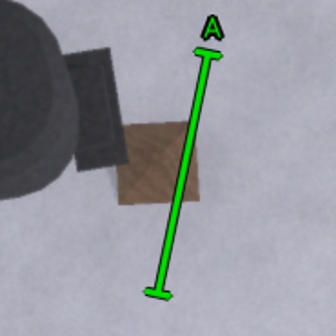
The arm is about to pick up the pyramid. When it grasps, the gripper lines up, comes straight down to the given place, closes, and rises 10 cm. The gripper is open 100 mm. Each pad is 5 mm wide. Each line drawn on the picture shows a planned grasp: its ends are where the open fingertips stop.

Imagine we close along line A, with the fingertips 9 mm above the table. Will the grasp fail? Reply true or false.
true
